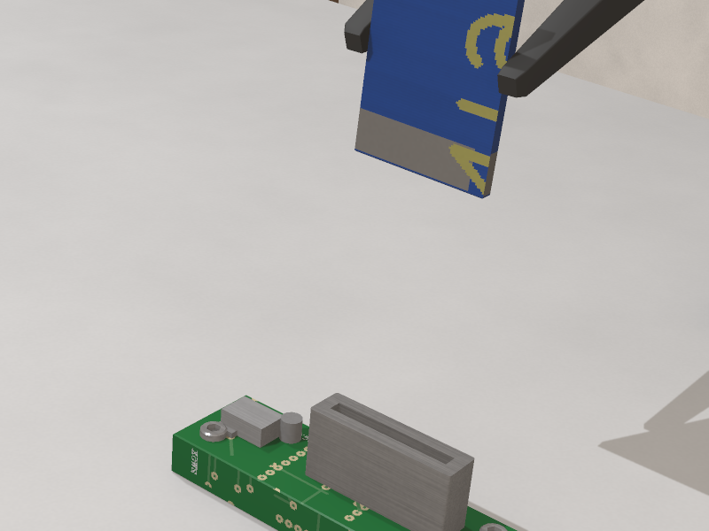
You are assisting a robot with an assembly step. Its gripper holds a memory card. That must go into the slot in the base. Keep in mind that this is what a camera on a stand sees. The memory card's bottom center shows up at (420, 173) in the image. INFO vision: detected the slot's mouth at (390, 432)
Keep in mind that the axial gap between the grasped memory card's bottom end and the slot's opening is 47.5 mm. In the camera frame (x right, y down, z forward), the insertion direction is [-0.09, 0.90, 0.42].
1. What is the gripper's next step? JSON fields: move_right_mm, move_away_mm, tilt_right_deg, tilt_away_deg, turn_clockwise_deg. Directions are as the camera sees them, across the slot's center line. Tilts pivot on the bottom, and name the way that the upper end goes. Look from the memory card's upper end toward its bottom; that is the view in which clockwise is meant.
{"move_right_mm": 0.1, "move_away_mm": 0.1, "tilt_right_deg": -2, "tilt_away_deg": 1, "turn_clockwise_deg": 2}
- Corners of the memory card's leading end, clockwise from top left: (354, 151), (362, 148), (489, 196), (482, 199)
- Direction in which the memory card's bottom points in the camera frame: [-0.12, 0.89, 0.43]
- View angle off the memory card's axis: 69 deg
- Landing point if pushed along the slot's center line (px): (390, 432)
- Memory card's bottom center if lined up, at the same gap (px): (420, 172)
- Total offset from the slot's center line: 0 mm
